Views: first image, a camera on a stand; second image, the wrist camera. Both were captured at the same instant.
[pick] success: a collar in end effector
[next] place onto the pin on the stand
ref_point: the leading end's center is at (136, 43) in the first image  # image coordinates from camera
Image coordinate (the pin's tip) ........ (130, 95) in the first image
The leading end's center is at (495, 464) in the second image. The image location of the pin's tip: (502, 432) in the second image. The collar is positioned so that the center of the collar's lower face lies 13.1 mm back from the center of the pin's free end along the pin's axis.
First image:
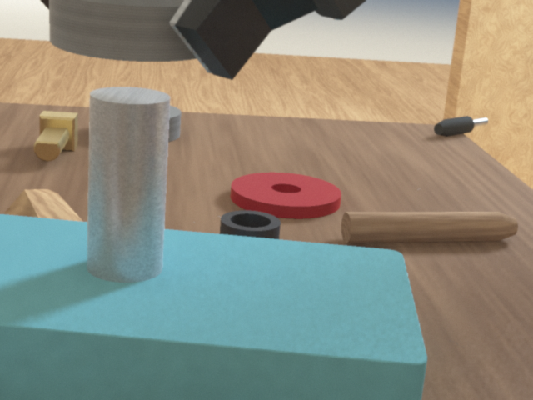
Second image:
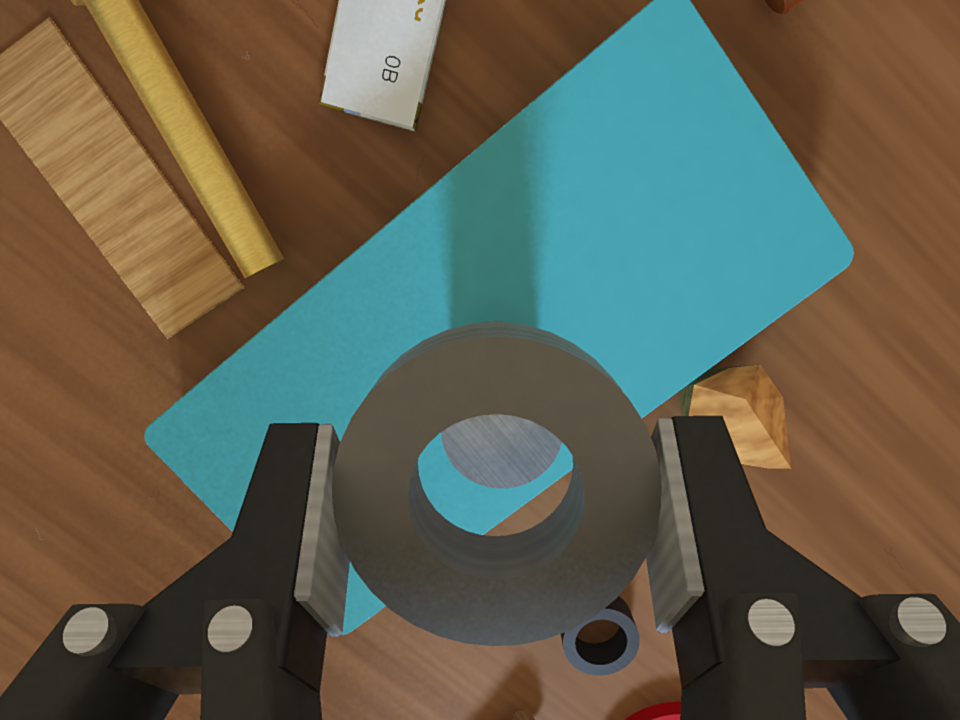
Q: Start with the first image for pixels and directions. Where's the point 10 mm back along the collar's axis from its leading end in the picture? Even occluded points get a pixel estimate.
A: (137, 2)

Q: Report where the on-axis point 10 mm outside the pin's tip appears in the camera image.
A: (131, 55)

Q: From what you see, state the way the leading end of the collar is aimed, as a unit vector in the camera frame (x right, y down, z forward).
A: [-0.07, 0.94, 0.35]

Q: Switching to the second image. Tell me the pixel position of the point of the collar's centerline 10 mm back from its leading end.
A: (495, 492)

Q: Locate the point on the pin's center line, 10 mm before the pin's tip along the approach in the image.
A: (504, 455)

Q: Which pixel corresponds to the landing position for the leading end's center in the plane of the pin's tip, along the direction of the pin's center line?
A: (493, 433)

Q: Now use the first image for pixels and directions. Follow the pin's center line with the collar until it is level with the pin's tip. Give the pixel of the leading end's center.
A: (134, 96)

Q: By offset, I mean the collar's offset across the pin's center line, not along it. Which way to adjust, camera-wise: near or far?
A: Far.

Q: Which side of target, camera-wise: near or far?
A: Near.

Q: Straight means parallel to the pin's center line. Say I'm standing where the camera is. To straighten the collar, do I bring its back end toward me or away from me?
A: Away

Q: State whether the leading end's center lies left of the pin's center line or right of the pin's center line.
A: Right
